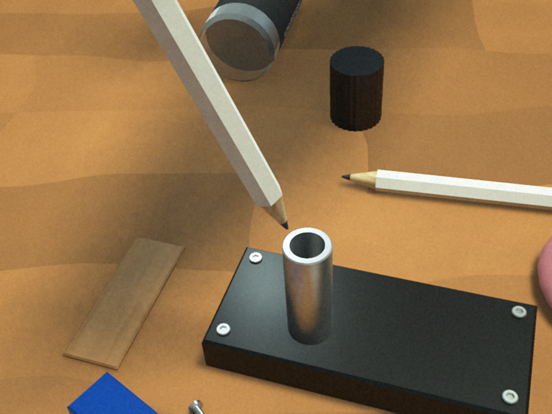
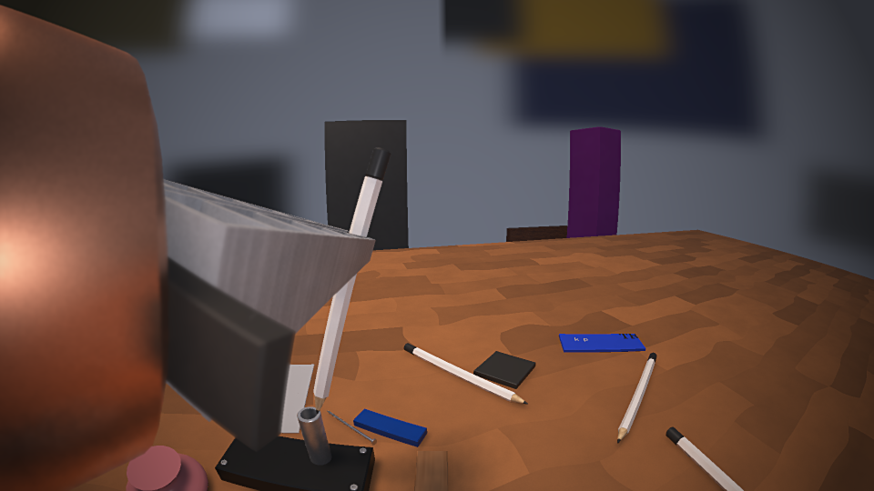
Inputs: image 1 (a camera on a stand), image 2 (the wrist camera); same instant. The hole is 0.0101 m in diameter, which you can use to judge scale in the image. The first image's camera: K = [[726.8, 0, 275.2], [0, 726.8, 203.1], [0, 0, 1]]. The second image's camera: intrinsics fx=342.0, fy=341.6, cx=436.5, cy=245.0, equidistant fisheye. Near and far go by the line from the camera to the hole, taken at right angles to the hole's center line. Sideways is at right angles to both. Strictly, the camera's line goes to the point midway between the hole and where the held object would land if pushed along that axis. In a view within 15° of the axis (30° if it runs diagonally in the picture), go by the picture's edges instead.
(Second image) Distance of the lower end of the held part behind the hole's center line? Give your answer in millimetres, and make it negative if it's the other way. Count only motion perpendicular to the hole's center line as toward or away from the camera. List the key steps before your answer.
The second image: lower end at [317, 413], hole at [308, 413]
The first image: lower end at [287, 228], hole at [307, 245]
Let g be the gap along the axis, d the offset away from the second image's camera, and s the offset to the right in the second image
s ≈ 4.8 mm
In the second image it looks -0.9 mm out along the axis: 0.78 g + 0.63 d - 0.01 s = -0.9
In the first image it looks 4.8 mm out along the axis: 0.68 g - 0.72 d - 0.11 s = 4.8
Solving: g = 2.8 mm, d = -4.8 mm
Answer: -4.8
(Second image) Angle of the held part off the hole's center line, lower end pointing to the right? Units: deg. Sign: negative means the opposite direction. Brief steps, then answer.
Lower end at [317, 413]
50 mm back along its center line: [332, 336]
If it were straight, that would be at [300, 336]
The difference has a component of 31.3 px to the right
At about 1.96 px/mm, that's 31.3 / 1.96 = 16.0 mm
Its tail end leans asin(16.0 / 50) = 19° that way, so its lower end points to the left
Answer: -19
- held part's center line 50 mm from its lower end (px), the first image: [210, 95]
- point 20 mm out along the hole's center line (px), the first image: [305, 192]
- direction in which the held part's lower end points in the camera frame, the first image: [0.37, 0.65, 0.67]
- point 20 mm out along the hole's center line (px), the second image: [301, 386]
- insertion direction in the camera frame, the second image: [0.01, 0.98, 0.22]
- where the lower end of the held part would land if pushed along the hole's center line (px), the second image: [318, 417]
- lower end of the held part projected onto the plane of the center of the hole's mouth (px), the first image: [287, 235]
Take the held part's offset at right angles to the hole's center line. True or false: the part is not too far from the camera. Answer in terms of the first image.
False
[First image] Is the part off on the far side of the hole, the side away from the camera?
Yes
